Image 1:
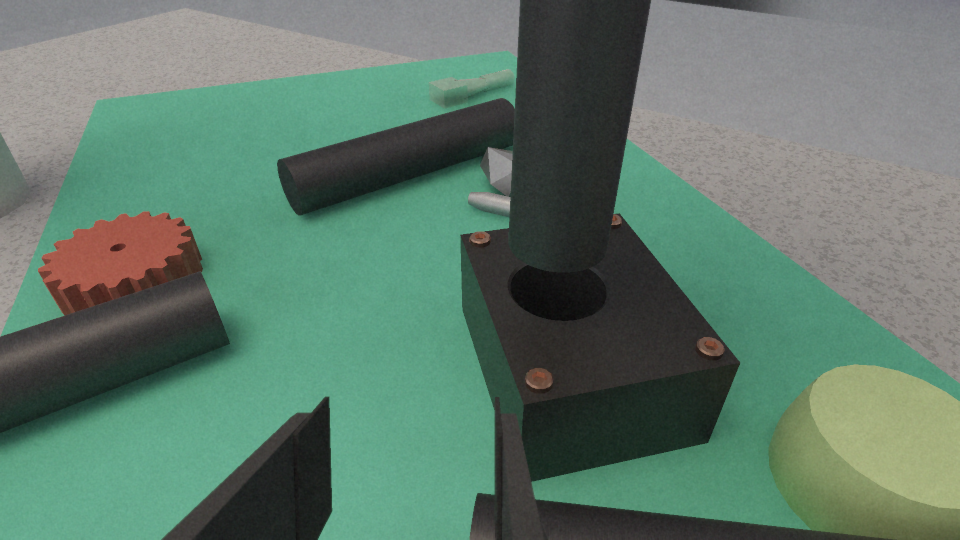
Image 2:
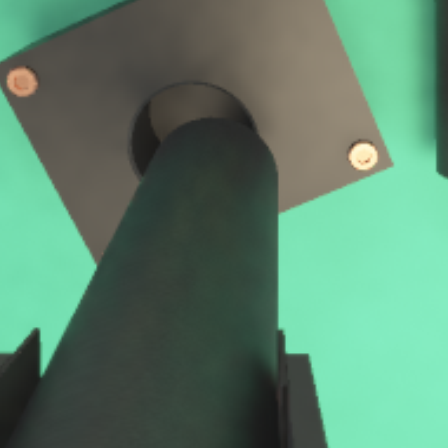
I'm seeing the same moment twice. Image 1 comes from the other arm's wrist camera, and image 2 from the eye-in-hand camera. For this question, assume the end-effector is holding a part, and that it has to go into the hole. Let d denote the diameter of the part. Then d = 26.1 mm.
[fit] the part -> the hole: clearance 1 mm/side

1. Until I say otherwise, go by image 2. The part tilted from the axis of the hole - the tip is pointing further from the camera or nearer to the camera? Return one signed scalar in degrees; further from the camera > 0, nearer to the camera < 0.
0.3
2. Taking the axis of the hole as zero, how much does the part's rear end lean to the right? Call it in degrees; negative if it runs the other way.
-1.0
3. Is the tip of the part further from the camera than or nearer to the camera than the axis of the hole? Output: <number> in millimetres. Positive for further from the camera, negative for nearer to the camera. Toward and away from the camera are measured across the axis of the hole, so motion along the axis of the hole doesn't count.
0.0
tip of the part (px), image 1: (557, 242)
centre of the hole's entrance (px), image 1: (558, 286)
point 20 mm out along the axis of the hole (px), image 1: (564, 229)
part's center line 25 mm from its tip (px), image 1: (567, 156)
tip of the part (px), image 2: (214, 179)
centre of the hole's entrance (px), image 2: (193, 146)
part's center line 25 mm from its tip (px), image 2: (203, 224)
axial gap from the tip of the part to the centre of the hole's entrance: 19.3 mm
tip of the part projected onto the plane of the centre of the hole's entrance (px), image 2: (218, 152)
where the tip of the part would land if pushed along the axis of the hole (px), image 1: (551, 297)
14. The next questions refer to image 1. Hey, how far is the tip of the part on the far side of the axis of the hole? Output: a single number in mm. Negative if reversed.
-5.7
